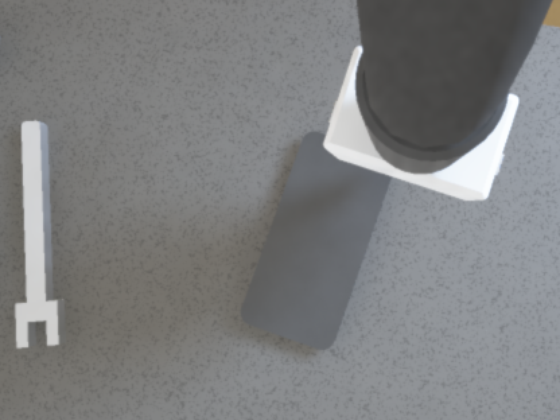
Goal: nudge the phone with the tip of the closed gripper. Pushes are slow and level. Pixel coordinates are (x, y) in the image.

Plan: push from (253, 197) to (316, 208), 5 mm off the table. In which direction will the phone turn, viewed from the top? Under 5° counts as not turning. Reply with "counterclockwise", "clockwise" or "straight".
clockwise
